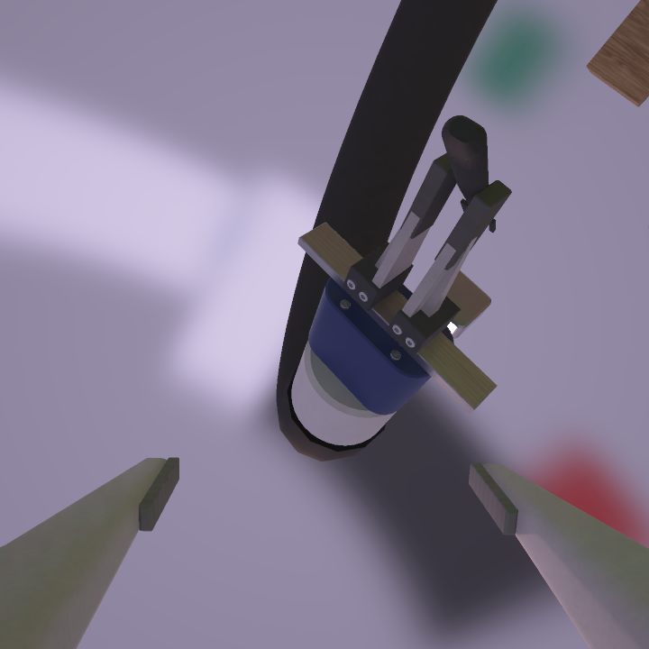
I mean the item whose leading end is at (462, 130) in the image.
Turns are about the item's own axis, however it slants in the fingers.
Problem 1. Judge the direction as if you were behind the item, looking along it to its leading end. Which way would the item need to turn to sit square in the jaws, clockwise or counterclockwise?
Counterclockwise
